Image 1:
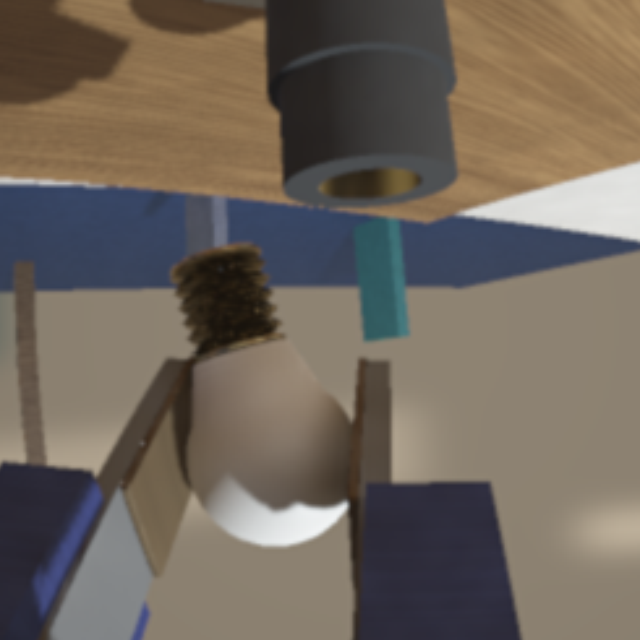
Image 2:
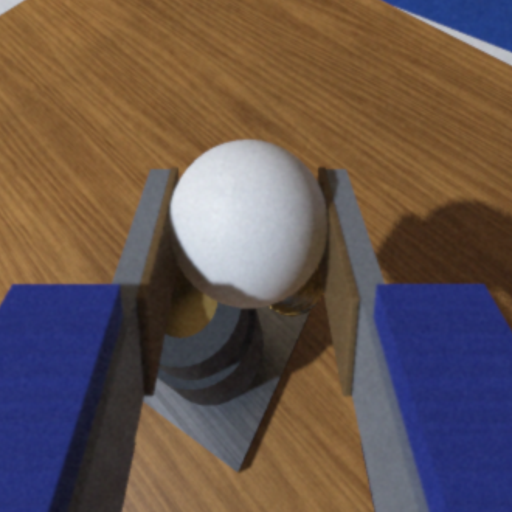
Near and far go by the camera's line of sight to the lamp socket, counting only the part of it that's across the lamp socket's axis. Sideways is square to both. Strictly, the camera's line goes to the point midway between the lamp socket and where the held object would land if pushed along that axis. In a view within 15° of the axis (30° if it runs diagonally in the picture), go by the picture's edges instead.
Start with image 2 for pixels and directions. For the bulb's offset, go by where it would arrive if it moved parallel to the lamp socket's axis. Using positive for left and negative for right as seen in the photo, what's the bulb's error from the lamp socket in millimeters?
-26.4 mm

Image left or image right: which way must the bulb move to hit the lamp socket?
Image left

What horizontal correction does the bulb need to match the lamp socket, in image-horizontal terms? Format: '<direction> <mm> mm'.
left 26.4 mm

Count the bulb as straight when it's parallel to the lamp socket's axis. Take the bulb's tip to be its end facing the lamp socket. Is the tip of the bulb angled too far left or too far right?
Too far right
